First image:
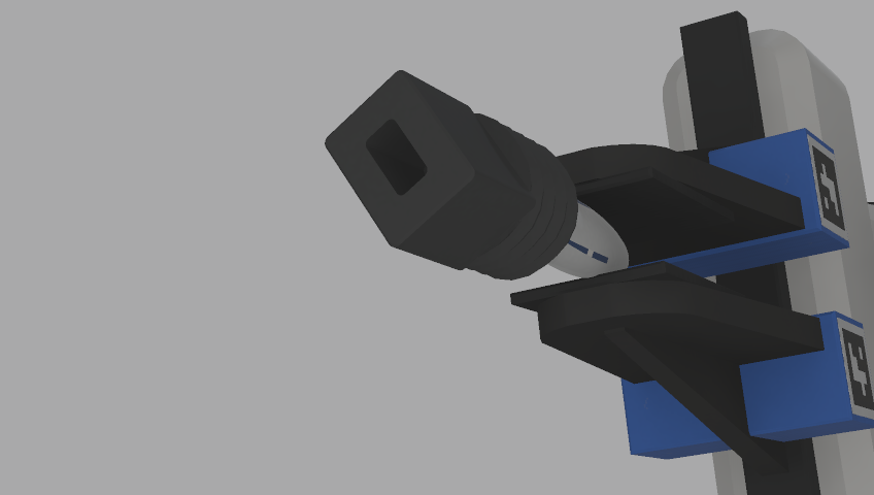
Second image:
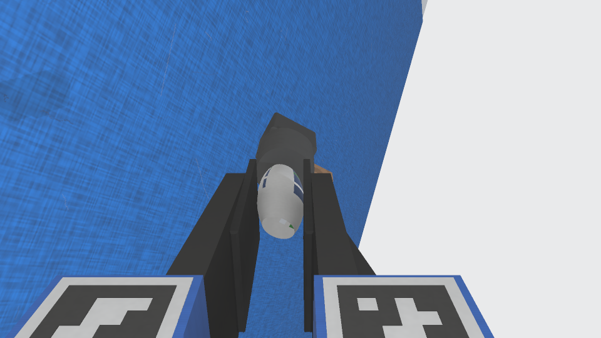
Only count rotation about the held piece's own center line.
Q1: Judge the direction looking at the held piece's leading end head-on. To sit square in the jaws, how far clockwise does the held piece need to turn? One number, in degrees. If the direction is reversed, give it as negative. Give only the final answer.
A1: +28.8
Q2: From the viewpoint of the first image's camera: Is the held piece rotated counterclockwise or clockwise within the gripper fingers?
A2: Counterclockwise
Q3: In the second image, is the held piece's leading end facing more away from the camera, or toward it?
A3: Away
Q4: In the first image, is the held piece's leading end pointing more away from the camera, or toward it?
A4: Toward
